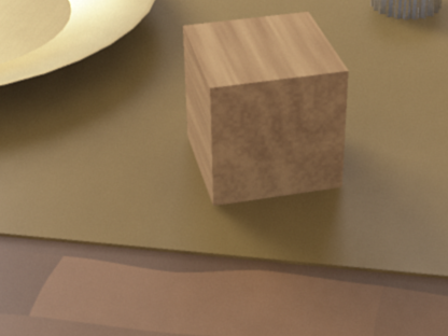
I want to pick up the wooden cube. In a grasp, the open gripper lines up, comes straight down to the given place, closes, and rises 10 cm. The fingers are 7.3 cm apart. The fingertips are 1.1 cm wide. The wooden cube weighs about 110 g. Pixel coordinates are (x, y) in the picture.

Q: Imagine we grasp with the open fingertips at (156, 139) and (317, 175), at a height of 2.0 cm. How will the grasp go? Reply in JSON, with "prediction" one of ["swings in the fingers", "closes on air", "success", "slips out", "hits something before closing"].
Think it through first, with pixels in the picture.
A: Way in: clear.
The fingers overlap it by 3.7 cm from their tips.
They meet a corner or a slope.
That's too steep for friction to hold.
Answer: {"prediction": "slips out"}
